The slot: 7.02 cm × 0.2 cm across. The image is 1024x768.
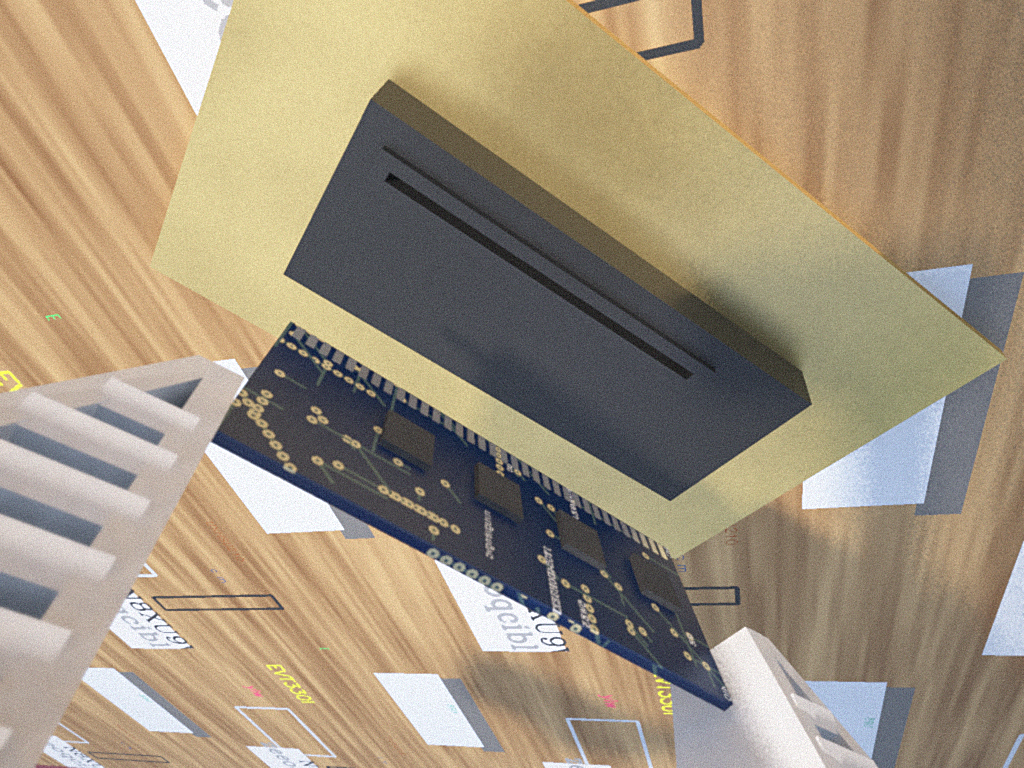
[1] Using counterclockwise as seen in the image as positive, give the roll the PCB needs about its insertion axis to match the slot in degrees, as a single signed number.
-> 2
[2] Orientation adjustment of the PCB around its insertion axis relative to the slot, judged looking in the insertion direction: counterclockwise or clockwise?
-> counterclockwise
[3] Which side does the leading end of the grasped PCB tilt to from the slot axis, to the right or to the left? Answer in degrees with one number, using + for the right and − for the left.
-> -9
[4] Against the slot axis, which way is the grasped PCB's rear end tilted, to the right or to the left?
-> Right
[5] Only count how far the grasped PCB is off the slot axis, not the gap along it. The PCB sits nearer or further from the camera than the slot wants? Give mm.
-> Further, 6.3 mm.
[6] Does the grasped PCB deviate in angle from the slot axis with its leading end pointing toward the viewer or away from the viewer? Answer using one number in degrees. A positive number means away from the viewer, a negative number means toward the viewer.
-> +18
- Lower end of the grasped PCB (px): (495, 449)
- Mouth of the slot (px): (550, 285)
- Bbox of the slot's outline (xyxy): [389, 176, 690, 378]
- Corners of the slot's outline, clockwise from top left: (394, 176), (690, 372), (683, 378), (389, 185)
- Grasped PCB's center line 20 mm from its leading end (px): (501, 531)
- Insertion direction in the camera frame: [0.14, -0.65, 0.75]
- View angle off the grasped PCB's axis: 31°
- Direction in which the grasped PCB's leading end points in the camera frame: [-0.06, -0.42, 0.90]
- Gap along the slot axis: 3.80 cm
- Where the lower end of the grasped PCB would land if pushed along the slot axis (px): (526, 308)
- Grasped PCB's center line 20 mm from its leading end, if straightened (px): (470, 561)
